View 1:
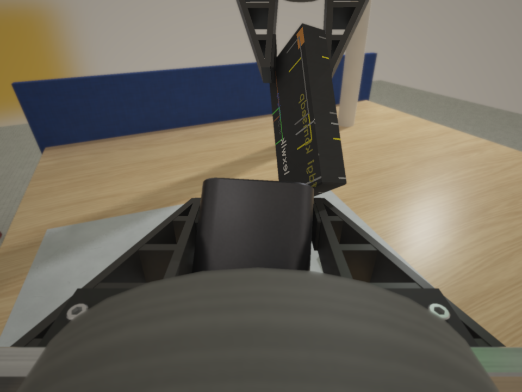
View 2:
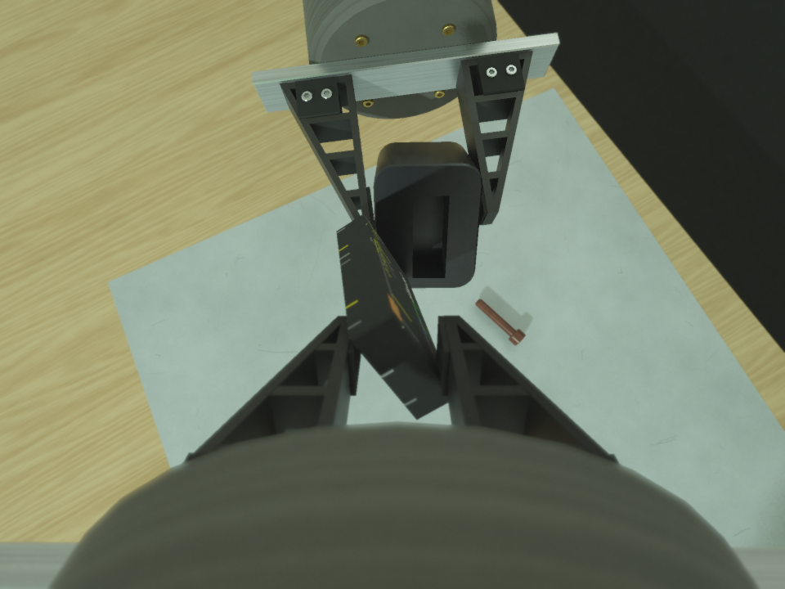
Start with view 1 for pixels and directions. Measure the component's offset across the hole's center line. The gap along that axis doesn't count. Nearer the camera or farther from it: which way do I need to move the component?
Nearer the camera.

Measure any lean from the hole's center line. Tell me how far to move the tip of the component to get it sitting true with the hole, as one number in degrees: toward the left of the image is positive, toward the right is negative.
9°

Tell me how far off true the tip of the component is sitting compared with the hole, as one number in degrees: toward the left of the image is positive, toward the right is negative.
-9°

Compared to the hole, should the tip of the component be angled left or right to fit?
Left.

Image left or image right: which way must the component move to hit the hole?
Image left

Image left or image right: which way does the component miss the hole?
Image right

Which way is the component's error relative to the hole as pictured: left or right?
Right
